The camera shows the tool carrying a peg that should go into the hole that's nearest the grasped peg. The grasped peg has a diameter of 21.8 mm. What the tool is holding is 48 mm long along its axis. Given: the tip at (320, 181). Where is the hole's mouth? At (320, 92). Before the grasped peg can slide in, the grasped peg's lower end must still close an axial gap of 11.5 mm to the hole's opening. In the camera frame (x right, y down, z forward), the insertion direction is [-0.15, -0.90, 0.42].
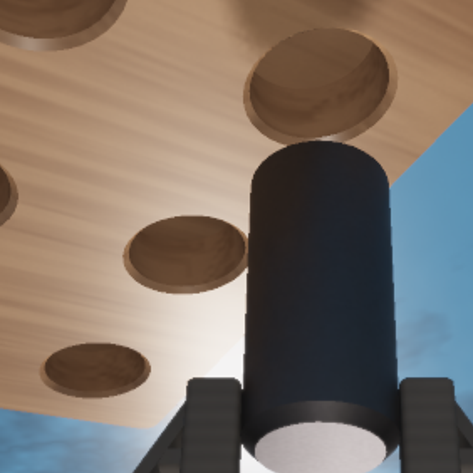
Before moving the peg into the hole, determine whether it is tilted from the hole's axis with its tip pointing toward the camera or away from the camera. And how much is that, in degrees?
3° away
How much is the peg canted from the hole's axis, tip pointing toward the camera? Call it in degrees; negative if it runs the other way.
-3
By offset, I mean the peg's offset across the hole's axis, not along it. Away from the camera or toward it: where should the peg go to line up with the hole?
Toward it
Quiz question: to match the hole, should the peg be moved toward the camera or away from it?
Toward it
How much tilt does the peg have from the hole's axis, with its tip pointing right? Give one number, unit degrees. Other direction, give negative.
8
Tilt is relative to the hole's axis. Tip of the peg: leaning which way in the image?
Right
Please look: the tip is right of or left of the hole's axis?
left
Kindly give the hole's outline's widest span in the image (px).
142
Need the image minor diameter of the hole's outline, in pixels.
106
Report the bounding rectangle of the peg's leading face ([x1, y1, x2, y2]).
[264, 140, 376, 219]
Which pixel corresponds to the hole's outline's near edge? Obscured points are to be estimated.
(310, 36)
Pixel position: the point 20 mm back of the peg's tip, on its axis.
(320, 285)
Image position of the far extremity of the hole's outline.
(330, 141)
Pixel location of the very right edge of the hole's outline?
(390, 76)
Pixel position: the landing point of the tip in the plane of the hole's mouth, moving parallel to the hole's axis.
(309, 126)
